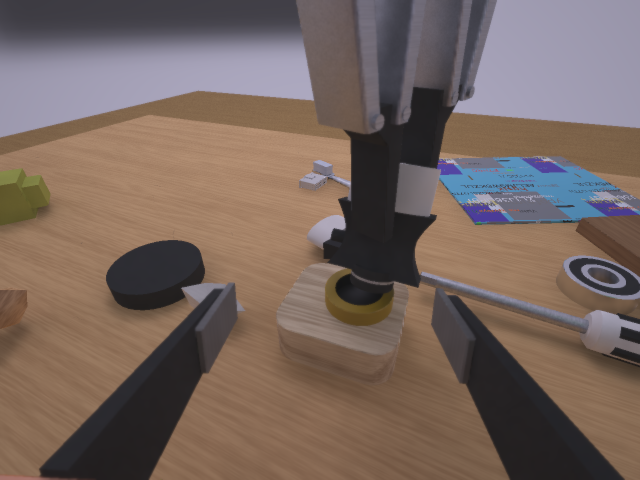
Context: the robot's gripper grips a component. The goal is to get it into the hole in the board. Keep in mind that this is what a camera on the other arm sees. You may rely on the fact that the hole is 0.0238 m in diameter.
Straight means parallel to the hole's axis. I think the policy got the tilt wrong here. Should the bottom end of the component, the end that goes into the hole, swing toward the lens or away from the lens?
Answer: away
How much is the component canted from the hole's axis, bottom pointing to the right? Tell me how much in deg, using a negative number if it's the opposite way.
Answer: -6
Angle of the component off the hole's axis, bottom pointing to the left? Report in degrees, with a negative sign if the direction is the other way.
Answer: 6
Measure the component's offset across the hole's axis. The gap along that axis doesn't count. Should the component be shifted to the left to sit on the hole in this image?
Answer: Yes
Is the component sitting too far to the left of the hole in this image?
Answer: No
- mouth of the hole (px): [359, 288]
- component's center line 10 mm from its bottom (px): [374, 265]
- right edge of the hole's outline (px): [383, 290]
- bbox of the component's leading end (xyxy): [350, 276, 391, 293]
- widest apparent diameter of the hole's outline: 49 px
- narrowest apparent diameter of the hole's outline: 32 px
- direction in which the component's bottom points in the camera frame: [-0.15, 0.95, 0.27]
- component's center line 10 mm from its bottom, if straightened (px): [372, 268]
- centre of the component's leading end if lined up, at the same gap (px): [359, 282]
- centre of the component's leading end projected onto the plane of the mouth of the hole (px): [370, 289]
